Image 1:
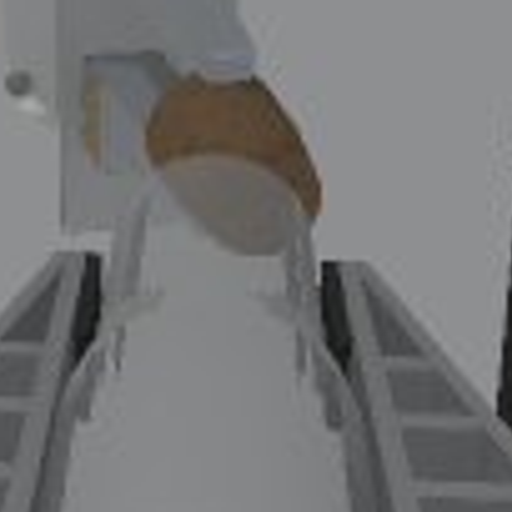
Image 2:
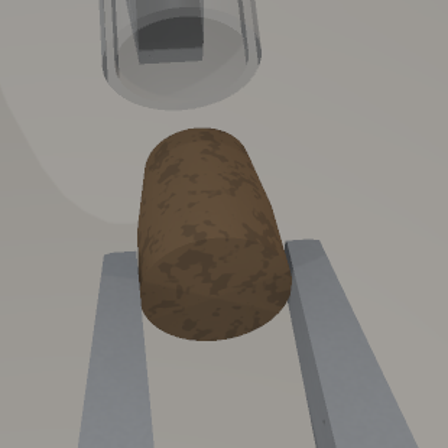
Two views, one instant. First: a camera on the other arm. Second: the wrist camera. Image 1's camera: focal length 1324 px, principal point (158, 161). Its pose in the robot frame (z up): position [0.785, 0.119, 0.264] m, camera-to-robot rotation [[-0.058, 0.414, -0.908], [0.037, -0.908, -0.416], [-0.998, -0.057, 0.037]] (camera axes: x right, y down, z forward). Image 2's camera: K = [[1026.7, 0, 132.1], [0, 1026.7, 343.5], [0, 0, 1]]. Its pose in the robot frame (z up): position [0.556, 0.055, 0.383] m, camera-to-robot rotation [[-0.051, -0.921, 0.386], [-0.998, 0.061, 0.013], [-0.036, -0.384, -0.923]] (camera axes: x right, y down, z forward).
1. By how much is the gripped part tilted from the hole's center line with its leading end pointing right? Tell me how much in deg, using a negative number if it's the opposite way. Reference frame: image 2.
-2
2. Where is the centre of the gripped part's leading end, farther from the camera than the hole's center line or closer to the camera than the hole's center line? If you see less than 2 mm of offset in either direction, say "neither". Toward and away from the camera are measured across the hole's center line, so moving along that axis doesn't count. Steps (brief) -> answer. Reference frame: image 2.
Image 2: leading end at (196, 169), hole at (181, 62)
Image 1: leading end at (264, 203), hole at (212, 244)
Let g be the gap along the axis, d the offset away from image 2's camera, and s the offset to the right in image 2
s ≈ 0.9 mm
In image 2 it looks 15.0 mm out along the axis: 0.79 g + 0.62 d = 15.0
In image 1 it looks 6.4 mm across the axis (right is positive): 1.0 d - 0.1 s = 6.4
Solving: g = 13.9 mm, d = 6.5 mm
Answer: farther
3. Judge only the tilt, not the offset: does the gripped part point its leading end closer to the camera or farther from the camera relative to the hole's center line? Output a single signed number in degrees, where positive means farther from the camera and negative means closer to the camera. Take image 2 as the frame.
16
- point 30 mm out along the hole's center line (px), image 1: (215, 140)
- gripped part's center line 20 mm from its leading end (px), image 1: (221, 142)
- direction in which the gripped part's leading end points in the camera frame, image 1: [0.23, 0.39, -0.89]
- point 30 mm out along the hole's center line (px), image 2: (197, 246)
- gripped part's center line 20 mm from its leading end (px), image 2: (212, 270)
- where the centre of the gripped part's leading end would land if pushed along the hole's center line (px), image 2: (189, 89)
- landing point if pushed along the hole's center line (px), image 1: (267, 256)
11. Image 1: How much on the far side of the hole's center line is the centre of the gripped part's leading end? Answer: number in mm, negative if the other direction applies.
1.8
